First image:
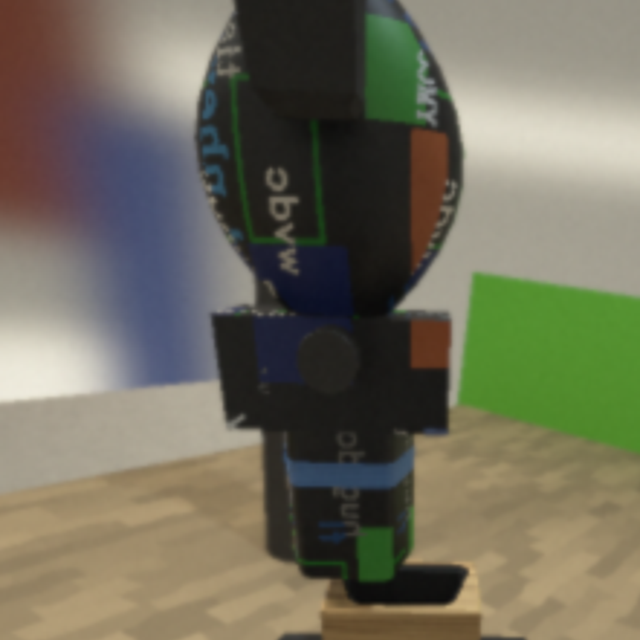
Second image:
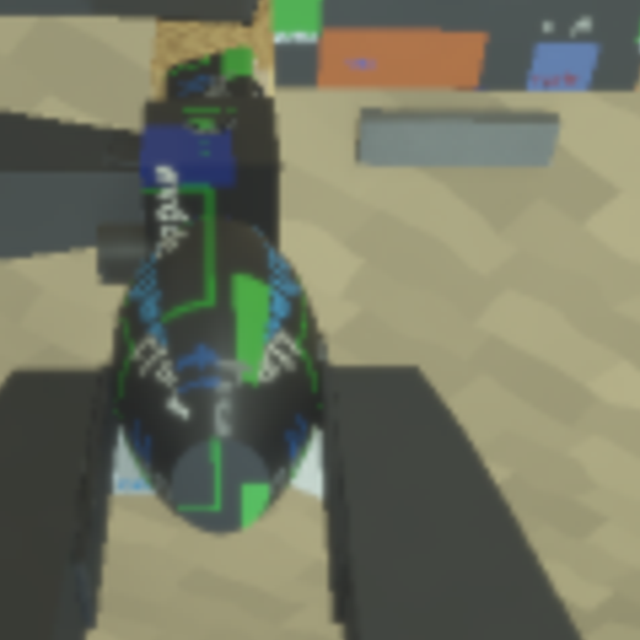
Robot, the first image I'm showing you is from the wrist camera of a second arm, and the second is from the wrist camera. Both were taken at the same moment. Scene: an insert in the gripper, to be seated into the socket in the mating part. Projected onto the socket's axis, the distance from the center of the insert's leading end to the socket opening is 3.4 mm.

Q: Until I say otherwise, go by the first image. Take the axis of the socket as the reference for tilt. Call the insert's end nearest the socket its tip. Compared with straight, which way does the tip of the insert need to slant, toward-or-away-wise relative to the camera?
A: Away from the camera
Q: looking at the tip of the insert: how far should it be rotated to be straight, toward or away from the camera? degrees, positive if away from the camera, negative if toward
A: +2°
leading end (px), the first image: (351, 563)
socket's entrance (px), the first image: (403, 583)
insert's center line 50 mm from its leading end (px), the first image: (332, 158)
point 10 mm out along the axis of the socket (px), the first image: (403, 523)
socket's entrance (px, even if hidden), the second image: (215, 147)
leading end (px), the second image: (210, 109)
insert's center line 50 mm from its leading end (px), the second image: (217, 374)
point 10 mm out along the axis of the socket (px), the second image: (213, 189)
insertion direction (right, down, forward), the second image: [-0.03, -0.65, 0.76]
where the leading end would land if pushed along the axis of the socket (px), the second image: (211, 96)
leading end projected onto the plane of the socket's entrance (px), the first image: (352, 583)
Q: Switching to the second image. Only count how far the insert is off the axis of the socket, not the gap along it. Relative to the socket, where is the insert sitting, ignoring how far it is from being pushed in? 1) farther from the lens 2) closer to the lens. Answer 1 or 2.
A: 2
